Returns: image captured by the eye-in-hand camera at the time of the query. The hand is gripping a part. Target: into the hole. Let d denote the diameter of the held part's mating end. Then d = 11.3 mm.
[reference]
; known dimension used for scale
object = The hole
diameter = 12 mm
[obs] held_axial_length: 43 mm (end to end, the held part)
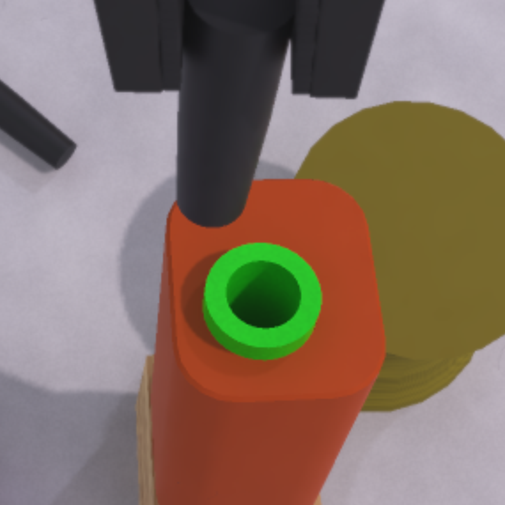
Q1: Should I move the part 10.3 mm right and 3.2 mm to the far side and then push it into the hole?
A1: Yes. It's already straight, so go ahead.

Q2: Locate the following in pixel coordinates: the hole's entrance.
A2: [263, 294]

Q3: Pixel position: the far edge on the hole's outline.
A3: [269, 261]

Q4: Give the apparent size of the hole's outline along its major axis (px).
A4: 76 px

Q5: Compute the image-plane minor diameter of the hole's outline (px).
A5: 67 px

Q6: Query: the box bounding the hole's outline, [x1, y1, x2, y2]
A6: [225, 260, 301, 328]

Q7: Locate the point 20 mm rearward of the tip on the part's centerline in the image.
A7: [223, 114]

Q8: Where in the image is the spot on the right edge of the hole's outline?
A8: [300, 301]

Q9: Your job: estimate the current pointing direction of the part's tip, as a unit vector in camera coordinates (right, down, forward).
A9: [-0.11, 0.46, 0.88]

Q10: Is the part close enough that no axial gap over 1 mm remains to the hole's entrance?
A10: no

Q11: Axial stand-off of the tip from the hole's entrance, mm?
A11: 30.8 mm

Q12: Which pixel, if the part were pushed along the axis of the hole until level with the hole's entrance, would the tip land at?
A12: [196, 298]

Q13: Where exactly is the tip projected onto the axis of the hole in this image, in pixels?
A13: [289, 192]

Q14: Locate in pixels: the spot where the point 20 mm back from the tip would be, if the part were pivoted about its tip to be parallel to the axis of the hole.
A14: [223, 110]
